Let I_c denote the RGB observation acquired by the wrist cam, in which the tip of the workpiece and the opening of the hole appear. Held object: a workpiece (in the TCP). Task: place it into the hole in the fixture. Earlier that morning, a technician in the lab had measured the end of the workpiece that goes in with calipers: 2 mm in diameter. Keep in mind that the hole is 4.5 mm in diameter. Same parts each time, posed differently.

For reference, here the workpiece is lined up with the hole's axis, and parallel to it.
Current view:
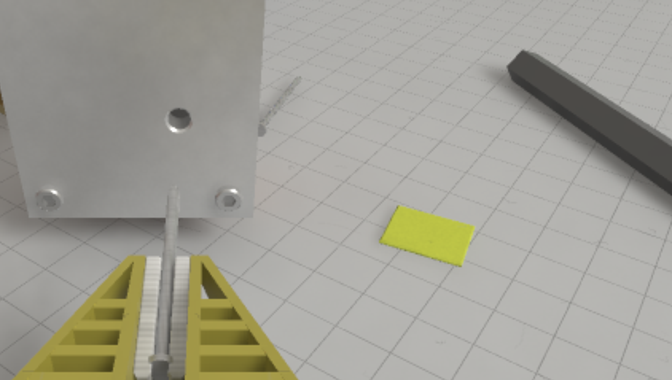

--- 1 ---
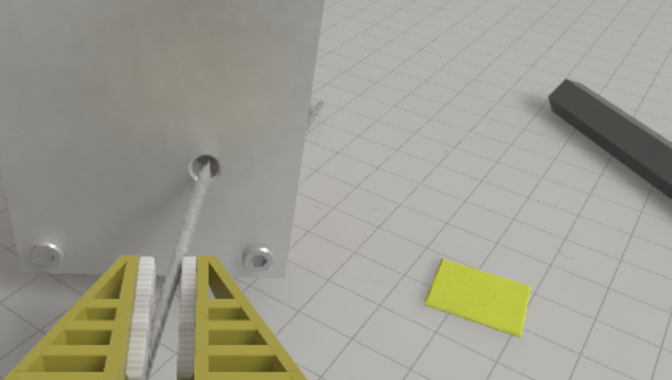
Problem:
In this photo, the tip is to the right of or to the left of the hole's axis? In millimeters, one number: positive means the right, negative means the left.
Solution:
0.5

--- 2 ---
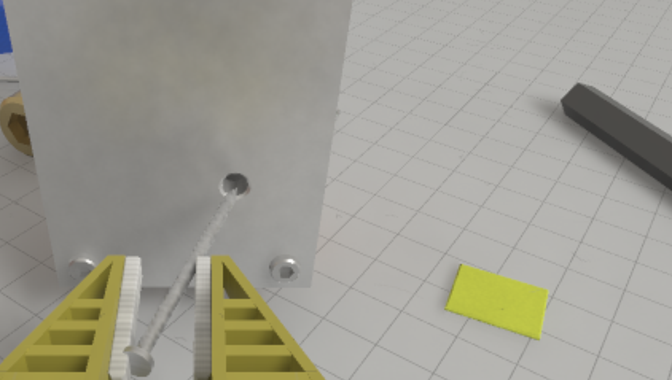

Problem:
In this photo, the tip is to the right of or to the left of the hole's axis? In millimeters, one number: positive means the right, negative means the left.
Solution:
0.2

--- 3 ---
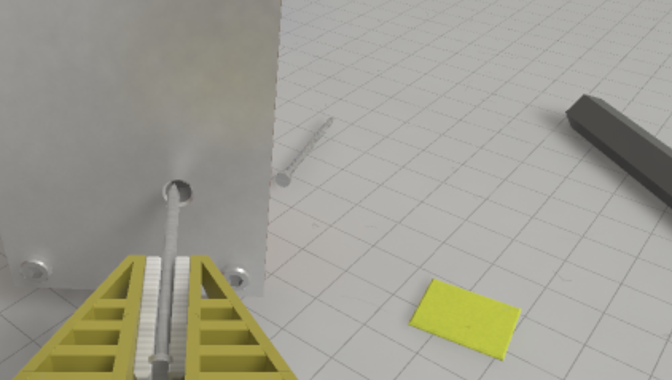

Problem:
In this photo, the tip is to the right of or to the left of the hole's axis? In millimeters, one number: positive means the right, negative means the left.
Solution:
-0.9

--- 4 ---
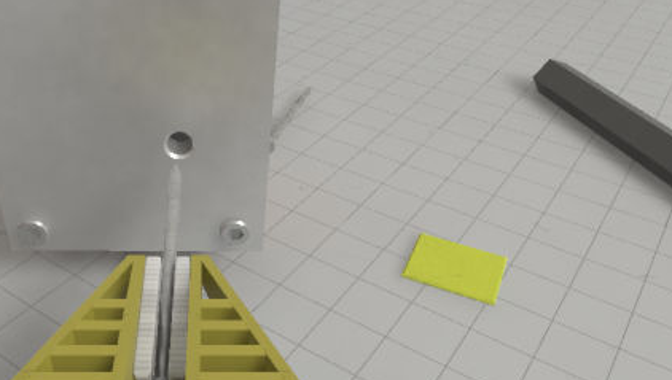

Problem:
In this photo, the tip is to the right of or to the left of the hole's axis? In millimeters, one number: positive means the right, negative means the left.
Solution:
-0.3

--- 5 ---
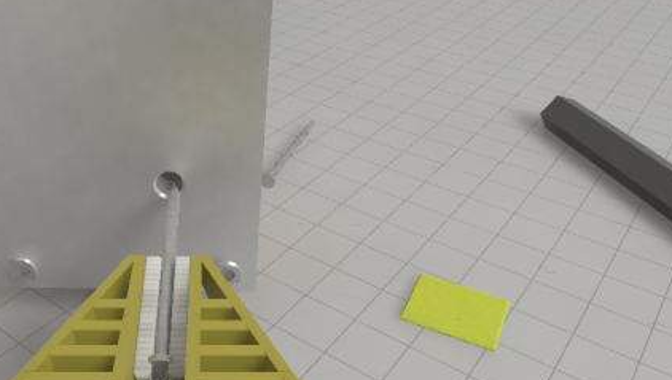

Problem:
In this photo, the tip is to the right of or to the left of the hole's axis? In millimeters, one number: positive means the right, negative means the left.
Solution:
0.8

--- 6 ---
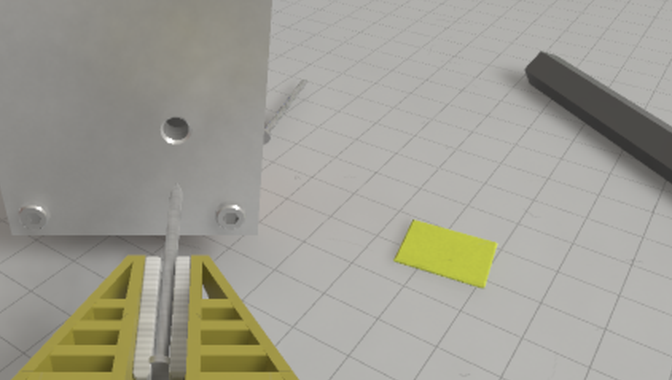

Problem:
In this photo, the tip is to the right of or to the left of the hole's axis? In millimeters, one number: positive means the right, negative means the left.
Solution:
0.9
